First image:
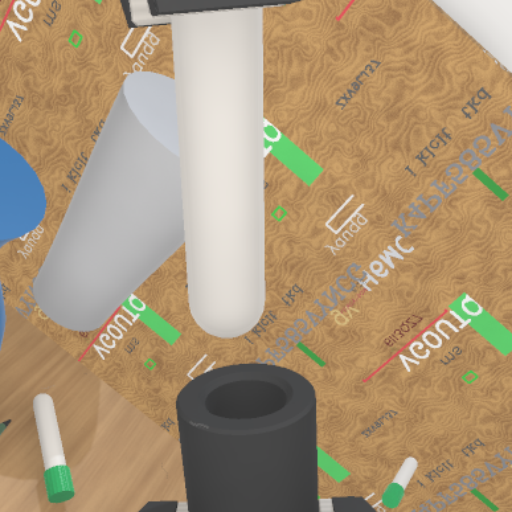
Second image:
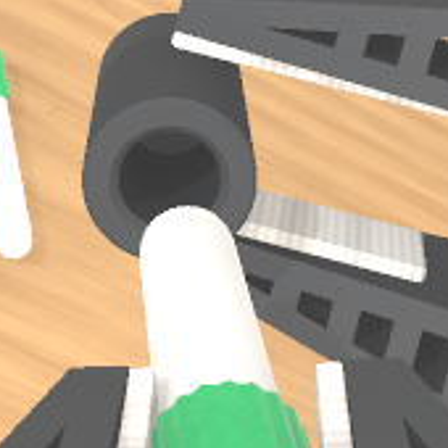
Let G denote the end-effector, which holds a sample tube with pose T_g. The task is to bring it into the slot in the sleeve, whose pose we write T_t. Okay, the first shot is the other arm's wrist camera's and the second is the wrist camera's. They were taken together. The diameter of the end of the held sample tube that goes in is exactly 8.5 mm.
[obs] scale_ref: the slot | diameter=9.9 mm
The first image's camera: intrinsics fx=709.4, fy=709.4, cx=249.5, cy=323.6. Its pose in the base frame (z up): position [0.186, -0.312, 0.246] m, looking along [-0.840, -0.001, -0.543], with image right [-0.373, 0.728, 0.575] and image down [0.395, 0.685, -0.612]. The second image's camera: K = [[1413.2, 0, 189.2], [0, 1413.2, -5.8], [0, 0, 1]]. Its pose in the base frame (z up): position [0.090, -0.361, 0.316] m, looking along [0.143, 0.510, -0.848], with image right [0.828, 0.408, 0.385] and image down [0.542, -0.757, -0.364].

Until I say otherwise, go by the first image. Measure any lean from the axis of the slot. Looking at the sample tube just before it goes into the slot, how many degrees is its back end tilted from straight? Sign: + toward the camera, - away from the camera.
+3°
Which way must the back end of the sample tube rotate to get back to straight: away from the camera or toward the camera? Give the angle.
Away from the camera, 3°
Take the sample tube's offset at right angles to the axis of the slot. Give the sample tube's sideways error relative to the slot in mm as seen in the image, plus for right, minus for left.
-1.5 mm
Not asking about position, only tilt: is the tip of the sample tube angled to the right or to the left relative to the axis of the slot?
Left
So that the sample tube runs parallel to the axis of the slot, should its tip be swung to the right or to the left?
Right
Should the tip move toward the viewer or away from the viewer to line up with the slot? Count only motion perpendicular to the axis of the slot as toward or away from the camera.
Away
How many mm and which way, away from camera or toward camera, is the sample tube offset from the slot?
1.6 mm toward the camera.
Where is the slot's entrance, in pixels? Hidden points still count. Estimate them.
(245, 393)
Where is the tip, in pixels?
(228, 333)
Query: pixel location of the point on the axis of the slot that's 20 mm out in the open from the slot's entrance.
(234, 233)
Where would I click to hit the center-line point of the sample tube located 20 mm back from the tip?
(221, 157)
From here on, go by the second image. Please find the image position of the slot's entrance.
(169, 183)
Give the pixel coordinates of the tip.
(184, 237)
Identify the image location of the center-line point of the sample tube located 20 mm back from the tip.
(203, 335)
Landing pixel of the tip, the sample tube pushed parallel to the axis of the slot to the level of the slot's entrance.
(183, 199)
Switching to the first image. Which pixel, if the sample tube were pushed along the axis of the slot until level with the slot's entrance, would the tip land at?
(233, 401)
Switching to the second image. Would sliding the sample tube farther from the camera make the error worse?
Yes
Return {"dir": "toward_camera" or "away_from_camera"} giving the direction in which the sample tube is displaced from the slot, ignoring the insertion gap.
{"dir": "away_from_camera"}
